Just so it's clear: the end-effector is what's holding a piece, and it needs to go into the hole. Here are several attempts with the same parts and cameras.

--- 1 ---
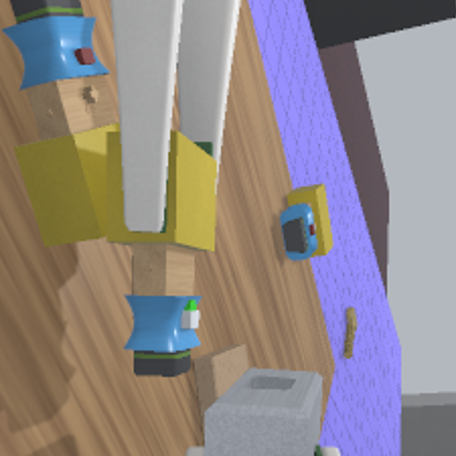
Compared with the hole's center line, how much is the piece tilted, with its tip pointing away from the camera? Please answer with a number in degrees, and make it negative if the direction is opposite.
-3
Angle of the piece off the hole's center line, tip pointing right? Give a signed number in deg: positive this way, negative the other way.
0
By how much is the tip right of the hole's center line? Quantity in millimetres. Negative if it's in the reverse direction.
-25
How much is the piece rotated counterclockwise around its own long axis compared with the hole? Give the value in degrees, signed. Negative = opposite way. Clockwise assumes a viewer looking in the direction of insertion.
-2
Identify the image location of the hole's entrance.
(270,382)

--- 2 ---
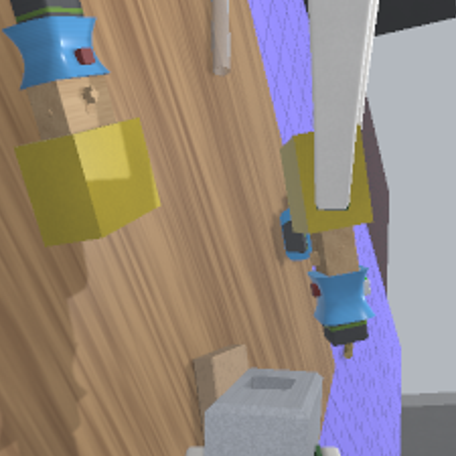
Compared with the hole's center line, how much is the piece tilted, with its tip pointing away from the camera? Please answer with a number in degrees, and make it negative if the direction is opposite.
4
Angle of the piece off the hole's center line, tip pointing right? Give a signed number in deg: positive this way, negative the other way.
12
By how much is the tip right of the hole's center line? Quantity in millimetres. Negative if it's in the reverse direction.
18
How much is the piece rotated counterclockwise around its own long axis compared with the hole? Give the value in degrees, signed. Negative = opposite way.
12
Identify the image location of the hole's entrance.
(270,382)

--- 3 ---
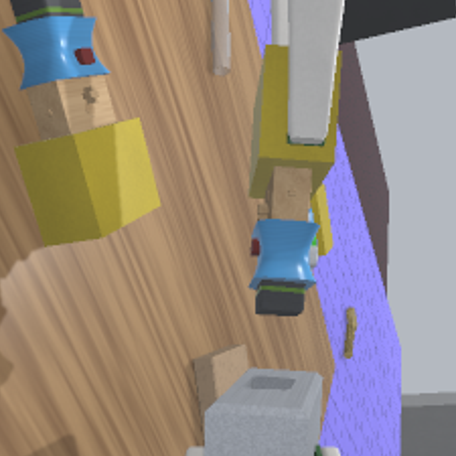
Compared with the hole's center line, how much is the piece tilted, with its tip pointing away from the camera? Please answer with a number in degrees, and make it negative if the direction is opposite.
-9
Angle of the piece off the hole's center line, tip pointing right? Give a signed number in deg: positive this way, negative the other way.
-1
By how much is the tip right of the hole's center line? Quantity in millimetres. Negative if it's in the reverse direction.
1
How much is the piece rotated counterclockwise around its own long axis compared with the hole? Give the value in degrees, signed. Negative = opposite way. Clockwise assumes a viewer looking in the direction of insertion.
12
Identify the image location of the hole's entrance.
(270,382)

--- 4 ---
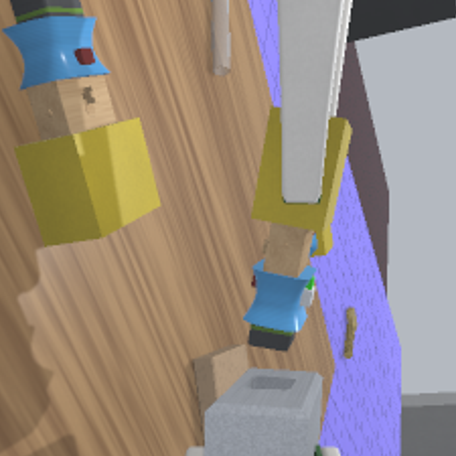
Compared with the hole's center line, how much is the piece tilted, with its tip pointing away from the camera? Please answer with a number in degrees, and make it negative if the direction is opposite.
7
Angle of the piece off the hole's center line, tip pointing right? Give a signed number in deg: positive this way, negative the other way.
-8
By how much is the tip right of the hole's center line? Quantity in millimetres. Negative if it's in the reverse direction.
0
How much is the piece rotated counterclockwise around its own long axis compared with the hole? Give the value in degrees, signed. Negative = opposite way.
0
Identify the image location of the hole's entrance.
(270,382)

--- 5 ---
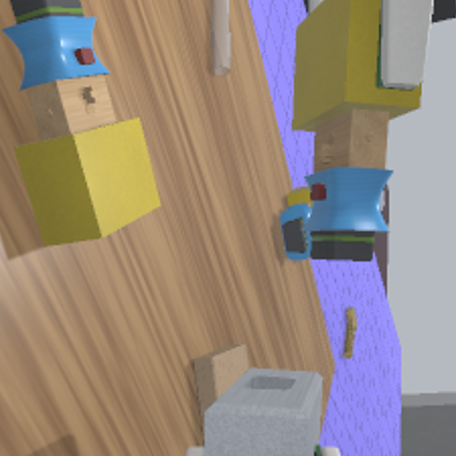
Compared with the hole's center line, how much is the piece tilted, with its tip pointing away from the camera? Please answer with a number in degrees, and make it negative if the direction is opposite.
0
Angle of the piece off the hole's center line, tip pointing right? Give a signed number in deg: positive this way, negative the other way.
0
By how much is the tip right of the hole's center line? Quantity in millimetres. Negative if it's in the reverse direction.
14
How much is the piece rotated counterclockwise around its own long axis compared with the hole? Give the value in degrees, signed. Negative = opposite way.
23
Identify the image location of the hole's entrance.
(270,382)

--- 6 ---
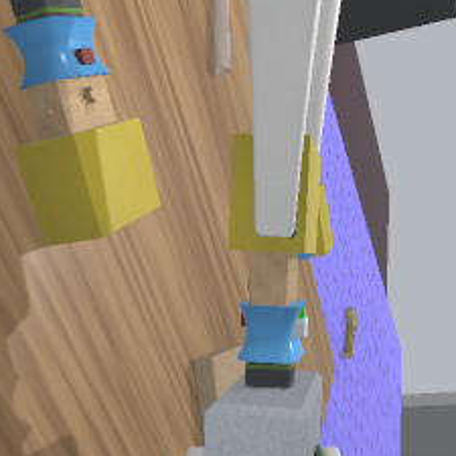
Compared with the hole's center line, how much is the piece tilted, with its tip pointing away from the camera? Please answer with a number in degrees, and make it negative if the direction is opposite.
0
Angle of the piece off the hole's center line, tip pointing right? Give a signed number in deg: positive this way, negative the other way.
0
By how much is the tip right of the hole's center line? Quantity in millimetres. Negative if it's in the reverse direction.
0
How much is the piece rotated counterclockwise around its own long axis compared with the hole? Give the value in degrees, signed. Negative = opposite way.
0
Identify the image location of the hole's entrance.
(270,382)

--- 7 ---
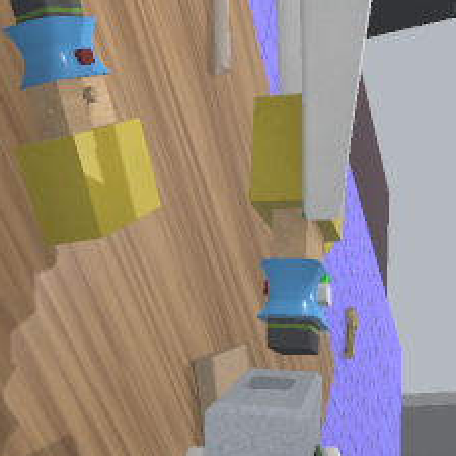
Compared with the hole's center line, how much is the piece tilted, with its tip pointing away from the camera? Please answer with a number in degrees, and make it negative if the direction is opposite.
-14
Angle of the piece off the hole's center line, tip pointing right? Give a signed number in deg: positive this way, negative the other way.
0
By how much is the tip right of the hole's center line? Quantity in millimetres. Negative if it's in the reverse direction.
5
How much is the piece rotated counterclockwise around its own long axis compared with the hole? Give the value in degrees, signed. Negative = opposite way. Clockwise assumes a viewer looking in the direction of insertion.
-6
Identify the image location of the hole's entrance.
(270,382)

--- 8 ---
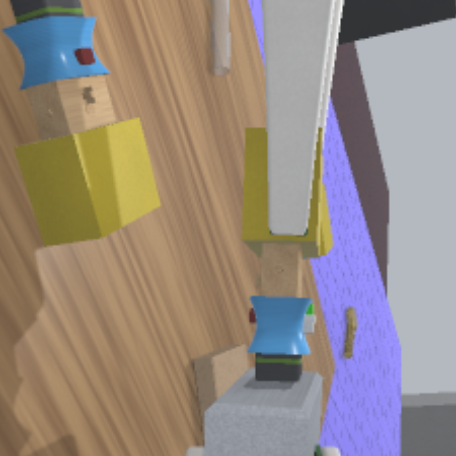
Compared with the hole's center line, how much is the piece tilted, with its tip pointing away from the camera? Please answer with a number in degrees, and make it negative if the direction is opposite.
-6
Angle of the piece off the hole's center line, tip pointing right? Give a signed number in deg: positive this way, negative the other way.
0
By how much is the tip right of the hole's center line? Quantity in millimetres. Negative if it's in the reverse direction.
2
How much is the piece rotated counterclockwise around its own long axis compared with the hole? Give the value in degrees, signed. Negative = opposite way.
2
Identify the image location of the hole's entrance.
(270,382)
